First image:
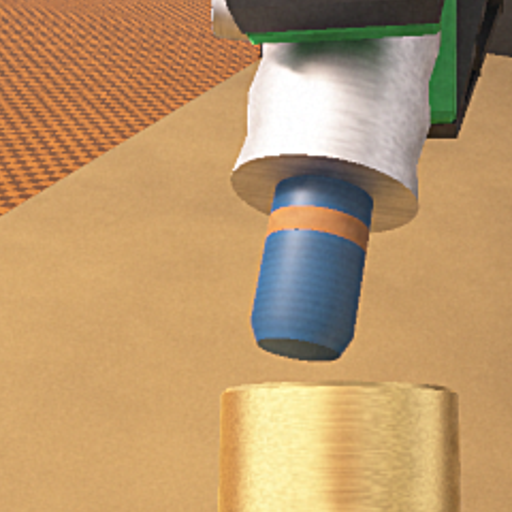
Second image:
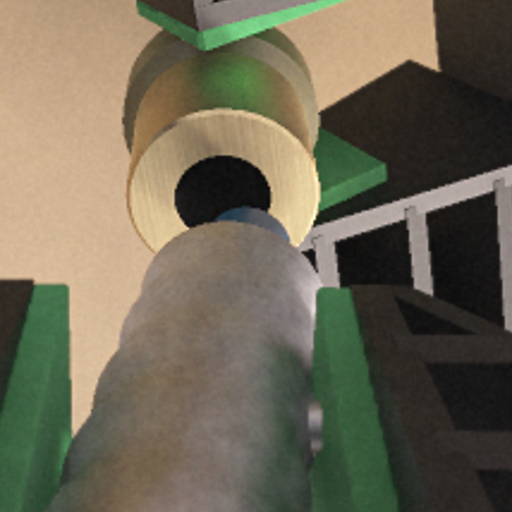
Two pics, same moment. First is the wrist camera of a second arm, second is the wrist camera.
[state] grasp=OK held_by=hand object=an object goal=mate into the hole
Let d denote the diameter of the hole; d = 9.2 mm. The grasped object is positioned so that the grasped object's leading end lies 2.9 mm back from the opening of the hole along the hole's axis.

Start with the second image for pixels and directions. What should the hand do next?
Tilt the object's back end 8° right and 8° farther from the camera, pivoting on its tip. Shift the object 2.3 mm left and 2.9 mm closer to the camera. Then guide it straight in.
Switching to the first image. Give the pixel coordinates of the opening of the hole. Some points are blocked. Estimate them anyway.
(339, 390)
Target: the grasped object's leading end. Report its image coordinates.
(298, 350)
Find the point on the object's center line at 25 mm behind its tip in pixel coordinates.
(346, 69)
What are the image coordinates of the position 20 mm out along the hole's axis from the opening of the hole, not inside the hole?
(339, 147)
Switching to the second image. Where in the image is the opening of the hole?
(222, 198)
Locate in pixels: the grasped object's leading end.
(249, 240)
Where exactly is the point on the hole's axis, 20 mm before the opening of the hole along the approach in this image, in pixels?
(226, 331)
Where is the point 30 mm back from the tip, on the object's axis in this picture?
(200, 437)
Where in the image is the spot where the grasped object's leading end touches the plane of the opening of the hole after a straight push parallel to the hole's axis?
(248, 223)
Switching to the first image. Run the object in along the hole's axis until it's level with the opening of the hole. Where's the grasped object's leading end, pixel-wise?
(298, 388)
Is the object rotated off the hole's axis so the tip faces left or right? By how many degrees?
Left, 9°
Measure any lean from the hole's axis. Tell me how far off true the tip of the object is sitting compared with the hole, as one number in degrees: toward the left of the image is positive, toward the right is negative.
9°
